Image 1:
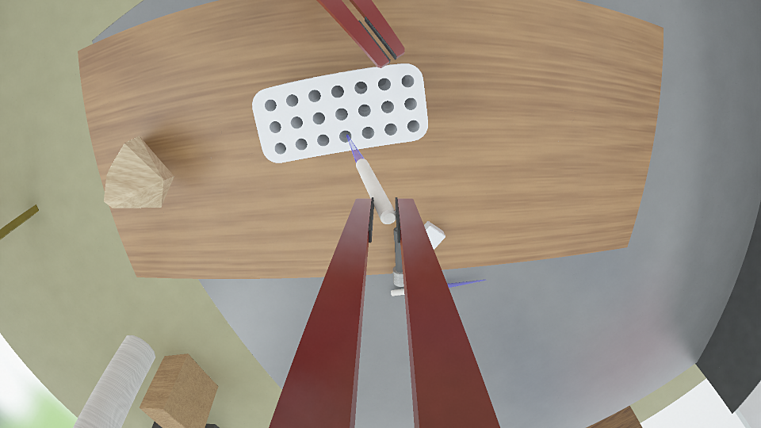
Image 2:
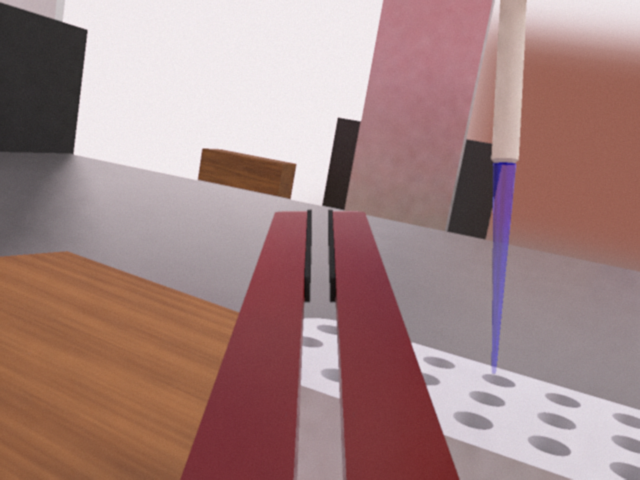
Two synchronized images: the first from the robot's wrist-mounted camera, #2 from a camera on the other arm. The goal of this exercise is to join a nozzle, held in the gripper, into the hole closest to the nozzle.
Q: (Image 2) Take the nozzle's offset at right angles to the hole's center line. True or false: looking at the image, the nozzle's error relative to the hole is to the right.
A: False
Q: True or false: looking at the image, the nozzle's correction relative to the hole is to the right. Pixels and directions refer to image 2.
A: True
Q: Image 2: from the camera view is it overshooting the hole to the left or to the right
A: to the left
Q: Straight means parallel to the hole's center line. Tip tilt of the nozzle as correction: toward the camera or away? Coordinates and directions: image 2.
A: As correction, the tip should be tilted 8° away from the camera.
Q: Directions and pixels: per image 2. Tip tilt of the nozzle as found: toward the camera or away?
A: As found, the tip is tilted 8° toward the camera.
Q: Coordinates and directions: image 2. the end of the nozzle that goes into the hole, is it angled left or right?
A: right
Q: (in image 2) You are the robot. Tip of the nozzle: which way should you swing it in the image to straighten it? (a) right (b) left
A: b
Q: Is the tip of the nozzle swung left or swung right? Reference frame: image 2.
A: It's swung right.
